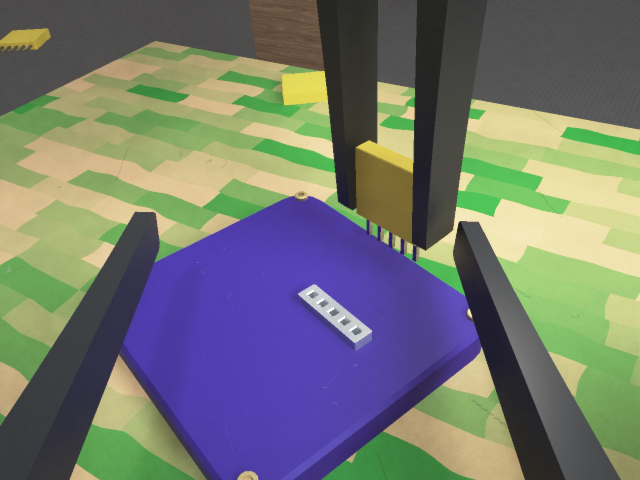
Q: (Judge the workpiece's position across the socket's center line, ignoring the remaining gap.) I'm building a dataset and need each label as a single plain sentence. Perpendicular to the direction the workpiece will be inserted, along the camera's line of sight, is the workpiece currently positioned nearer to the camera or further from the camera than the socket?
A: It is positioned further from the camera.

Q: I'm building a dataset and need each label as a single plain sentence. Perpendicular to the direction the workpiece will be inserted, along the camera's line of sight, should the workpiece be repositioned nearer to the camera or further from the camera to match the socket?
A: It should be repositioned nearer to the camera.

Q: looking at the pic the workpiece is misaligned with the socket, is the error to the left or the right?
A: to the right

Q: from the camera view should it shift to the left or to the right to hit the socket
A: to the left

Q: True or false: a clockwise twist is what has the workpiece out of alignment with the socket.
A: False
